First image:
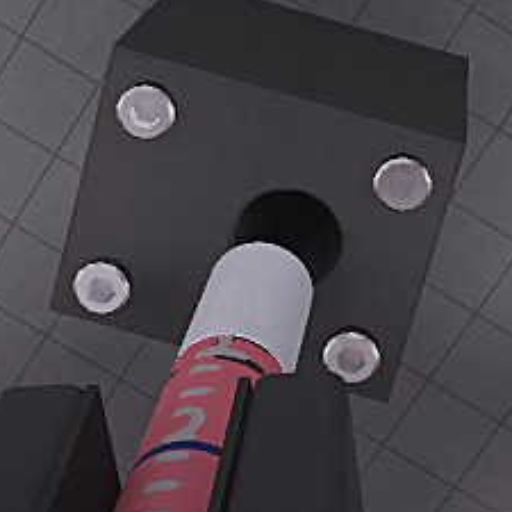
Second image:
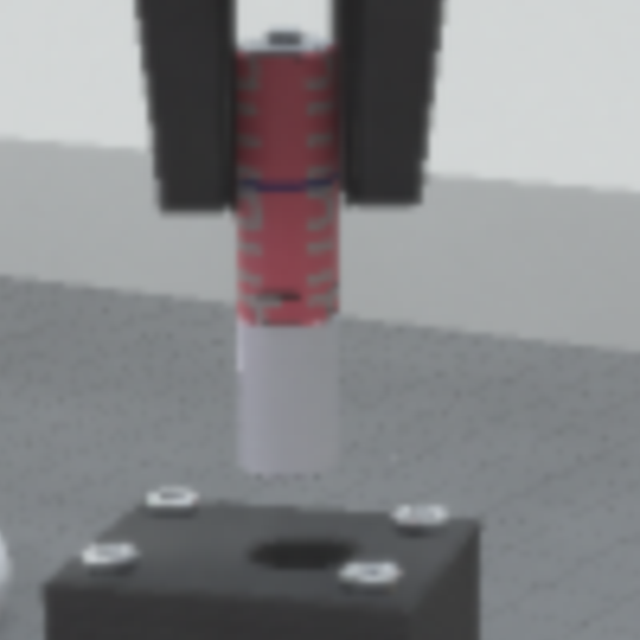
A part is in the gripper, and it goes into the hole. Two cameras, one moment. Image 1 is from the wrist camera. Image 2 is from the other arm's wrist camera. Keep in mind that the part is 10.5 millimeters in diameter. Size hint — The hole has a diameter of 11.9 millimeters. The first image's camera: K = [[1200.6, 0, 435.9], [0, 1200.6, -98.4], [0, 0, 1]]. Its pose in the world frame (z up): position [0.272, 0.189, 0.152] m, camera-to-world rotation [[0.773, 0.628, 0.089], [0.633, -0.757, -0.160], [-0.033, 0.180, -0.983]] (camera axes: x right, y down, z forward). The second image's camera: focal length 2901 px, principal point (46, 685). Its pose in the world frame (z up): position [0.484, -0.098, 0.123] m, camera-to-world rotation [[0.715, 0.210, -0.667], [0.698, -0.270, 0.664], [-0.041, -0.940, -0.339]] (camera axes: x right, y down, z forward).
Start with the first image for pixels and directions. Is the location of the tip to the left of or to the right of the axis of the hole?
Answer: left
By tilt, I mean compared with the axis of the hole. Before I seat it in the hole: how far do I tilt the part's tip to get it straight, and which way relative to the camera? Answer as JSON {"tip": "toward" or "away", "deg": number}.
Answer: {"tip": "away", "deg": 2}
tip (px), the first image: (261, 287)
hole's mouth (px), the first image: (287, 242)
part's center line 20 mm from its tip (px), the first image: (220, 414)
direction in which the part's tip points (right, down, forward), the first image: [0.03, -0.22, 0.97]
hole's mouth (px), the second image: (302, 551)
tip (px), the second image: (290, 465)
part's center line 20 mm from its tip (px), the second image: (287, 279)
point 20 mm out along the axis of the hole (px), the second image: (300, 367)
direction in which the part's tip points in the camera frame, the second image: [0.05, 0.92, 0.38]
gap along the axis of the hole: 9.5 mm
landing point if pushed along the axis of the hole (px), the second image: (291, 551)
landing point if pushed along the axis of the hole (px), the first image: (276, 244)
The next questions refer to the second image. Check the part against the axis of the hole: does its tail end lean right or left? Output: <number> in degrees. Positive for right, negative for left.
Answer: 0
